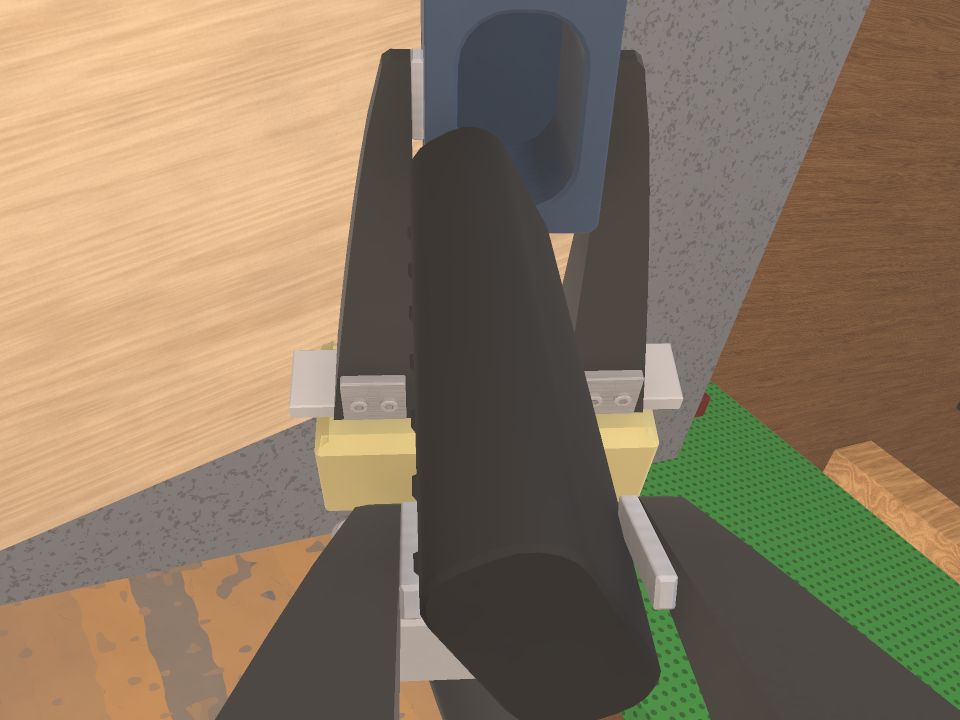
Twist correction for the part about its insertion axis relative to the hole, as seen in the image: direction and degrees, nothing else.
clockwise 28.1°
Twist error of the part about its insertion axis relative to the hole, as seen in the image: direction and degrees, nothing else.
counterclockwise 28.1°
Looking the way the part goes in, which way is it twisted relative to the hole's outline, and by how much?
Counterclockwise, 28.1°
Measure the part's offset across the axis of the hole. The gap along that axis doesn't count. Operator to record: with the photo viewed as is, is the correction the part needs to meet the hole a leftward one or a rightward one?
Rightward
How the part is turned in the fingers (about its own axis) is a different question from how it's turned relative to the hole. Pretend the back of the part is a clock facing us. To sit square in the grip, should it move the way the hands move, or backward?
It should move the way the hands move, 28.1°.
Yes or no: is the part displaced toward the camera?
No
